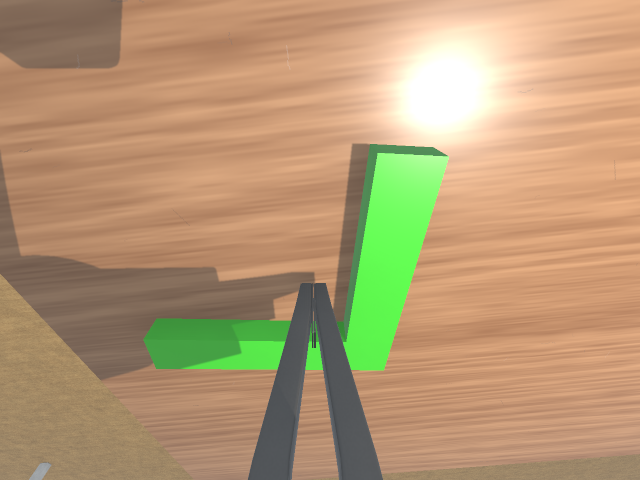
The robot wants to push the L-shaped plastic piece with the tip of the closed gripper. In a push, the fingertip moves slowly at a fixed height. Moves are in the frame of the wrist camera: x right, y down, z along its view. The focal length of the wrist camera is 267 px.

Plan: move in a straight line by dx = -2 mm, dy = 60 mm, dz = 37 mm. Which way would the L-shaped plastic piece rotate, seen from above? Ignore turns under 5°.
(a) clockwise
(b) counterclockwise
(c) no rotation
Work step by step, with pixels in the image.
The push goes from (313, 290) to (311, 366).
In the image, it goes mostly down.
The center of mass is at (315, 312).
The push's line passes through the center of mass.
Pushing down, through the center of mass, slides it with almost no turn.
Answer: c
